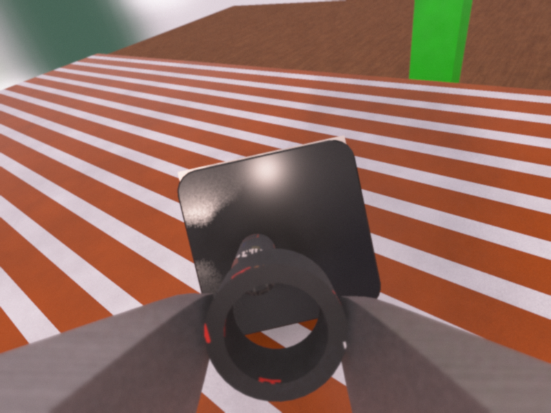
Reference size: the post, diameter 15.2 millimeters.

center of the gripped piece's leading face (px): [276, 307]
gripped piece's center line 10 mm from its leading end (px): [276, 320]
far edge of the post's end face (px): [254, 291]
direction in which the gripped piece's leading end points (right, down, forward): [0.01, -0.09, 1.00]
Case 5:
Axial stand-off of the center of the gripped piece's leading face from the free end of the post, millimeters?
Hard to tell when looking along the axis: roughly 0 to 9 mm. A side view would settle it.
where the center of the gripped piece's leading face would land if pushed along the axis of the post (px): [275, 301]
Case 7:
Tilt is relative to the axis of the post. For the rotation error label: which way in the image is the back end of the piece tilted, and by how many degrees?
Left, 2°
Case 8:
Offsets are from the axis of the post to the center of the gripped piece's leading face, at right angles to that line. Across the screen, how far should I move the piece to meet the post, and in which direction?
7 mm to the left
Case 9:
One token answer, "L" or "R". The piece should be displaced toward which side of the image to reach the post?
L
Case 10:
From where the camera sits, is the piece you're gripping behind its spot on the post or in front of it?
Behind
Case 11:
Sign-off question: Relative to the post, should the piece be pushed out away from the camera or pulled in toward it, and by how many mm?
In toward the camera, 9 mm
